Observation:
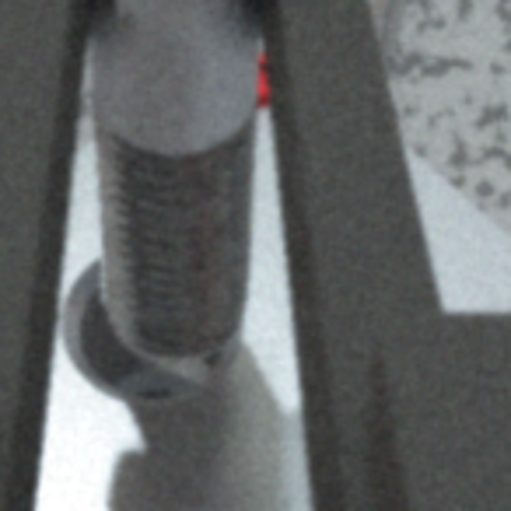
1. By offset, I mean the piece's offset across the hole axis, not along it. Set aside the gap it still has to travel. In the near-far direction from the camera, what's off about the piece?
It's too near the camera.

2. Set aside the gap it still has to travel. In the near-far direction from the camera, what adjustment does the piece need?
Move it farther from the camera.

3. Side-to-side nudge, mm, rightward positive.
-2.0 mm

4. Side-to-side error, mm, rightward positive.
2.0 mm
